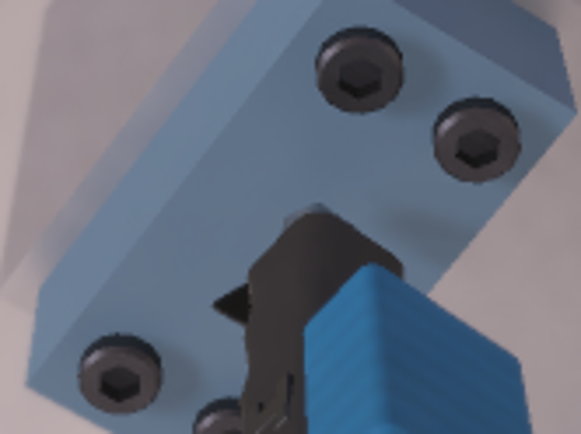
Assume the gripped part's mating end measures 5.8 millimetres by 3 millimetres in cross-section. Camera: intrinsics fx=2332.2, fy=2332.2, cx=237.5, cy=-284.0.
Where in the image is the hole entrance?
[257, 311]

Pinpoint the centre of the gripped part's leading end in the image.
[326, 227]

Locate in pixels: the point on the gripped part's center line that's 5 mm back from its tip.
[325, 271]

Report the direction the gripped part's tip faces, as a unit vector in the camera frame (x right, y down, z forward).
[0.04, -0.40, 0.91]

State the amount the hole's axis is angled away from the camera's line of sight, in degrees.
36 deg

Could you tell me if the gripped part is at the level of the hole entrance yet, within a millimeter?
No

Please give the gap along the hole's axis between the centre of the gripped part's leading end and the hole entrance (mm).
3.4 mm

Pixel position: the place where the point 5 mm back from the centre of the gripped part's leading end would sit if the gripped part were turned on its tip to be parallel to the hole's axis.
[328, 268]

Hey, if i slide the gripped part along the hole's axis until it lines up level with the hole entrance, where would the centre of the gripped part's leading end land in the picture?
[324, 201]

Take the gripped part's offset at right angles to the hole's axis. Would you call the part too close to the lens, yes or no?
Yes

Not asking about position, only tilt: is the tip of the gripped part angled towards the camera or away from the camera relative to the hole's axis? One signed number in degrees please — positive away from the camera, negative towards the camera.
-3

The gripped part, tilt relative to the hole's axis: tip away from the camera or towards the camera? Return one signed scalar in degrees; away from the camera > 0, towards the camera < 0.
-3
